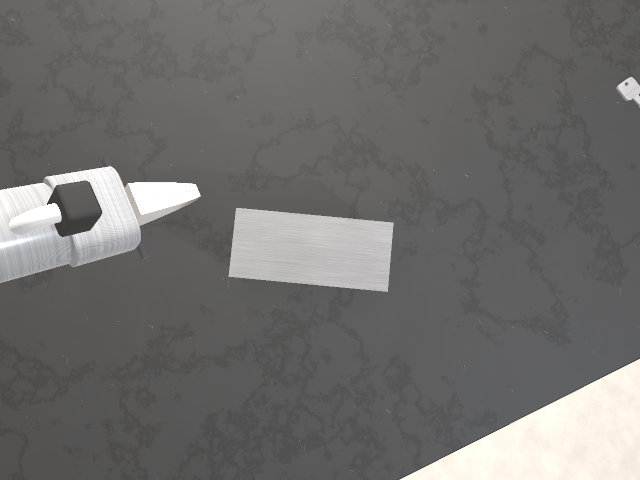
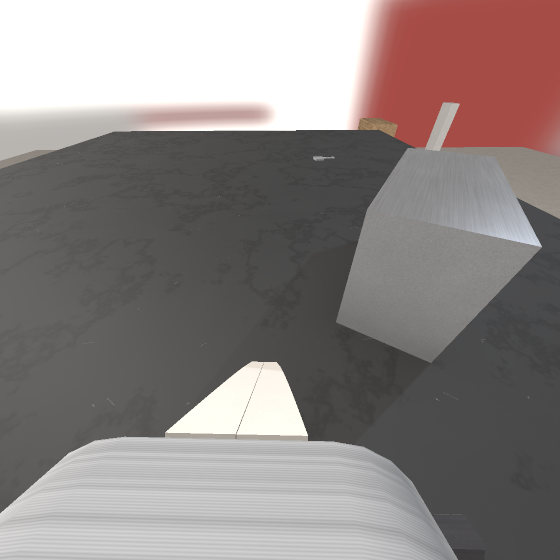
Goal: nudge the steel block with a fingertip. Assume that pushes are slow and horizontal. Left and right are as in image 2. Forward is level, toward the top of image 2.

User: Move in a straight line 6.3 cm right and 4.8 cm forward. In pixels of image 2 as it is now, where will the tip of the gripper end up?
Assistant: (356, 304)

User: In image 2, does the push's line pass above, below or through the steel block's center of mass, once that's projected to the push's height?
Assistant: Through it

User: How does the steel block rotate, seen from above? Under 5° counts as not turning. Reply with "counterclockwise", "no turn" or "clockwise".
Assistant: no turn
